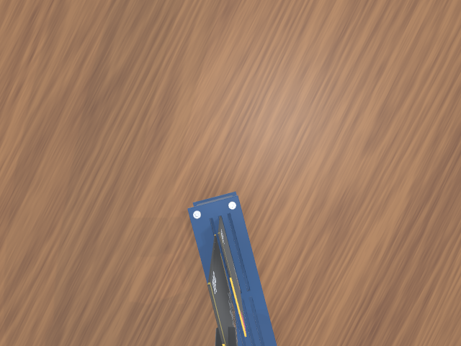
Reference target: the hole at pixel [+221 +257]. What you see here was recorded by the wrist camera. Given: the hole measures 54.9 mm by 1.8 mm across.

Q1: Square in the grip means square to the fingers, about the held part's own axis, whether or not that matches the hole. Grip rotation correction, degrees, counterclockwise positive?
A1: -13°

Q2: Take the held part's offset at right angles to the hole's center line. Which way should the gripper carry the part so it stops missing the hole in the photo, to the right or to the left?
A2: It should carry it to the left.

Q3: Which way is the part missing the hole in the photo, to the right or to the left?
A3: It's missing it to the right.

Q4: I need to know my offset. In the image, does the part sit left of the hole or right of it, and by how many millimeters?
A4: Right of it, 2 mm

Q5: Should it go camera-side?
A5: Yes.
